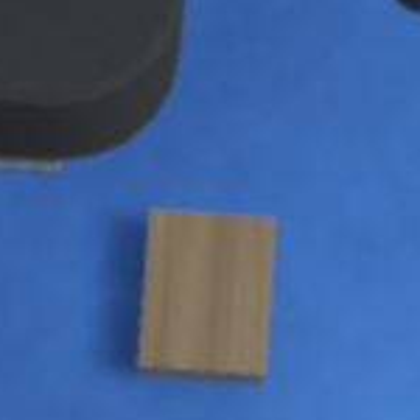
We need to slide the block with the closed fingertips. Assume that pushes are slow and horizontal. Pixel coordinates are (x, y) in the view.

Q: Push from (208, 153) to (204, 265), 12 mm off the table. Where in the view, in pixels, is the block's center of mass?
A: (206, 297)

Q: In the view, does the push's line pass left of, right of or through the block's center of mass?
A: Through it

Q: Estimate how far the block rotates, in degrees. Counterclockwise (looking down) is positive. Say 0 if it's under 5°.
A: 0
